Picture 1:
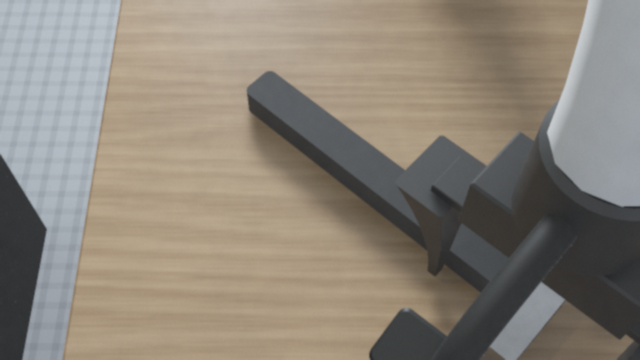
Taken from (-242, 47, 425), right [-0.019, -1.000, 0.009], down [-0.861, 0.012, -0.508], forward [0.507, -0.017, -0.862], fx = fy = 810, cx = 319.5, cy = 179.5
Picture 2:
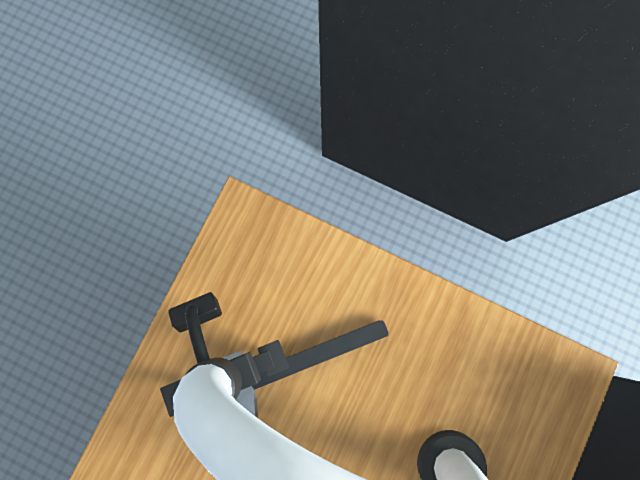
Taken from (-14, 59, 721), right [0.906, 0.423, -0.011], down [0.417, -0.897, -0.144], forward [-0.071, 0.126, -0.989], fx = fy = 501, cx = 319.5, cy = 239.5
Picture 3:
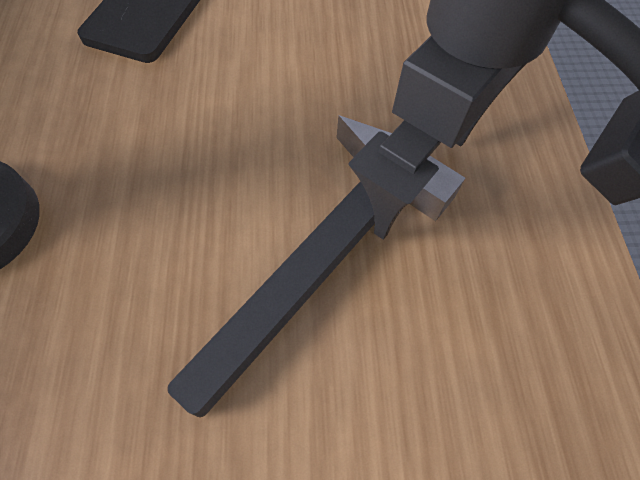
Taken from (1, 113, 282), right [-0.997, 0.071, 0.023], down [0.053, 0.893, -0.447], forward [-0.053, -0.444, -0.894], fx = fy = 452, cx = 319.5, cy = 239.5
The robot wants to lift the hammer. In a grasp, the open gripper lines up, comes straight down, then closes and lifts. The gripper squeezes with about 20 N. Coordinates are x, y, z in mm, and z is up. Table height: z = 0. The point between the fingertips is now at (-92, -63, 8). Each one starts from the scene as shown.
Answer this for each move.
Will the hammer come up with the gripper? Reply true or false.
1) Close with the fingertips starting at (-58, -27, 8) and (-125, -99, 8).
true
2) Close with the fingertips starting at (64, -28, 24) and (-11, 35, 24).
false
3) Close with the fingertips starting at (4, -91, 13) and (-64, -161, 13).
false
